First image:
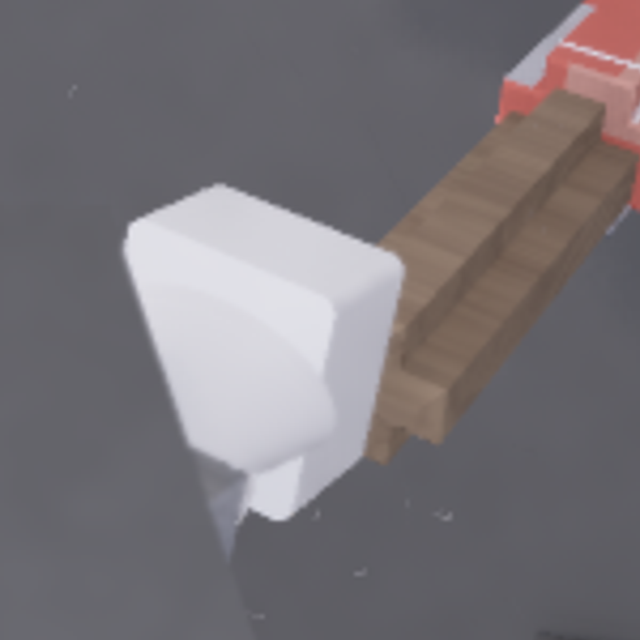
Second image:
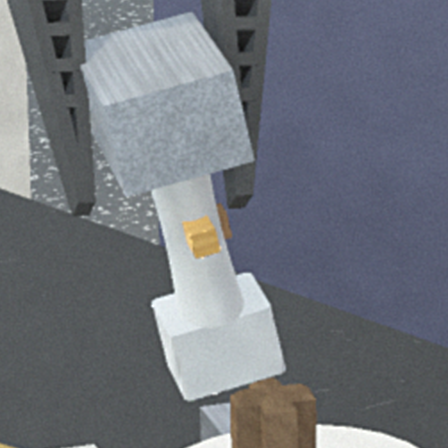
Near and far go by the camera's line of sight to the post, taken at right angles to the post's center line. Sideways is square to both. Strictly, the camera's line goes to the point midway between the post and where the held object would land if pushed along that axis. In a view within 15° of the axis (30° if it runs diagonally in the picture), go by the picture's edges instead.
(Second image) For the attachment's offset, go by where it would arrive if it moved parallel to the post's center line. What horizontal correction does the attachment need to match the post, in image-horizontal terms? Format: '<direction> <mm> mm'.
right 9.4 mm
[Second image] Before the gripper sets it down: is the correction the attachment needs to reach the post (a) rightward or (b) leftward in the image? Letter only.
a
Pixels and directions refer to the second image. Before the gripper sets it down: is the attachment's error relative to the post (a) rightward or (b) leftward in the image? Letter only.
b
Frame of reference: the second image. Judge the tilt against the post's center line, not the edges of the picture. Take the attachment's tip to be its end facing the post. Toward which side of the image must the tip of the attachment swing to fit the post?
Left
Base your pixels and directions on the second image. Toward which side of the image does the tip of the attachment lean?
Right
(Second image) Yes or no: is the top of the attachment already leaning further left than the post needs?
yes
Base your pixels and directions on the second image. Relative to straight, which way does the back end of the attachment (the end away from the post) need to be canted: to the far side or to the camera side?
Far side
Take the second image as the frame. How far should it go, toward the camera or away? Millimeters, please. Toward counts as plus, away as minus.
-7.3 mm
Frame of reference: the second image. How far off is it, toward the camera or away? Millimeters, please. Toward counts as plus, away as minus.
+7.3 mm
